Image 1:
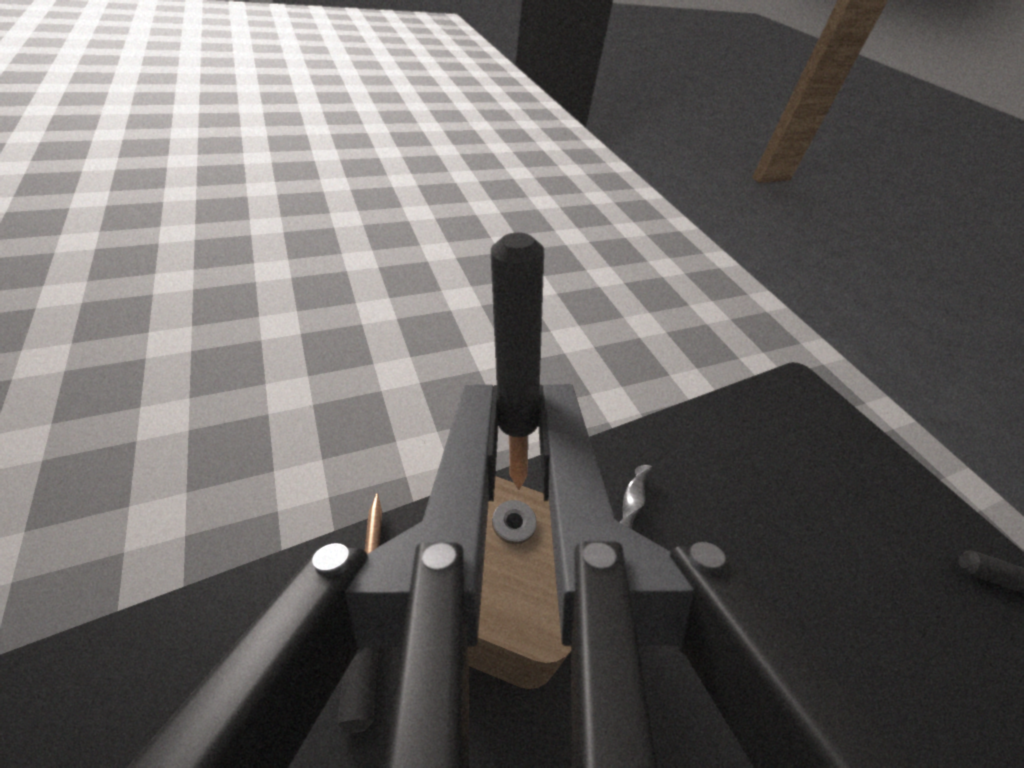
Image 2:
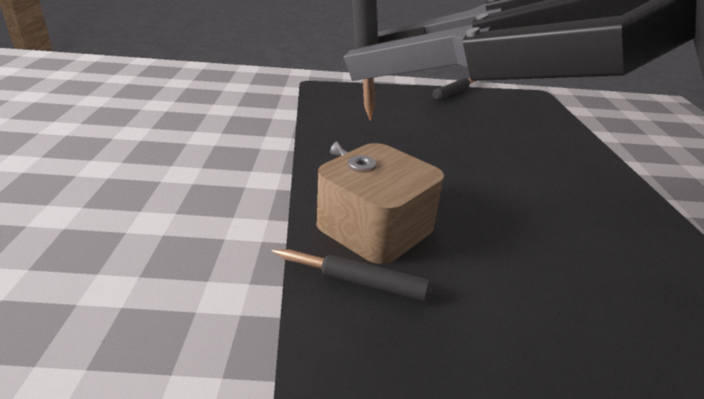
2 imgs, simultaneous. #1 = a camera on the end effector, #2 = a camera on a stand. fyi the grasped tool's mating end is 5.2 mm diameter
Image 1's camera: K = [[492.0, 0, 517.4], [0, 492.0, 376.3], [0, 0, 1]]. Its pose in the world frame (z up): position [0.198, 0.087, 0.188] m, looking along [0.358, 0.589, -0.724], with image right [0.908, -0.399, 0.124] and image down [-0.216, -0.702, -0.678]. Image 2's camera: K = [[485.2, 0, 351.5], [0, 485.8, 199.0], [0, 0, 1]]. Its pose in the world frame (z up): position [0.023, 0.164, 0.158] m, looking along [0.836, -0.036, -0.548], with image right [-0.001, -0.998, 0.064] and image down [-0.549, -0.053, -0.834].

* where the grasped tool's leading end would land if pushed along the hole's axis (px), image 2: x=366, y=164
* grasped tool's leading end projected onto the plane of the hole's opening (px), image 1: x=509, y=527
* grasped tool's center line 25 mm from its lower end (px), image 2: x=368, y=71

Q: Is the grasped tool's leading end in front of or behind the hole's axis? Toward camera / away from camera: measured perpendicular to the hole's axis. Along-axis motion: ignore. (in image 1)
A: in front
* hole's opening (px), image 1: x=514, y=519
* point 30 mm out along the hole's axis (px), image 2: x=366, y=107
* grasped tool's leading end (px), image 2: x=370, y=120
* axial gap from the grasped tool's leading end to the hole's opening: 24.9 mm
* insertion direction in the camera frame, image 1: [-0.12, 0.68, 0.72]
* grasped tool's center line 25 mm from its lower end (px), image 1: x=518, y=431

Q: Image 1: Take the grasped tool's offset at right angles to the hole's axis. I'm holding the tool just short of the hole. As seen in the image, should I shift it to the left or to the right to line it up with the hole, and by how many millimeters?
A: To the right, 1.1 mm
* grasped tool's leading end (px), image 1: x=518, y=489

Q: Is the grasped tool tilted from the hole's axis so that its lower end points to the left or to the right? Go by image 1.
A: right

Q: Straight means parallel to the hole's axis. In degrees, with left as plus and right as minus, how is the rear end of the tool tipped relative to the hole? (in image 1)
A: +8°
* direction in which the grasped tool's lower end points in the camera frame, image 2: [0.07, 0.79, 0.61]
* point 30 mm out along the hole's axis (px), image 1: x=527, y=471

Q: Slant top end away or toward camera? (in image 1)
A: toward

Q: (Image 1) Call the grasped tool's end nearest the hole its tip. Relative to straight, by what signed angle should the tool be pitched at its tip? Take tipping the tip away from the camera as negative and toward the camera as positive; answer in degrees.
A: -3°
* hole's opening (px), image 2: x=362, y=161
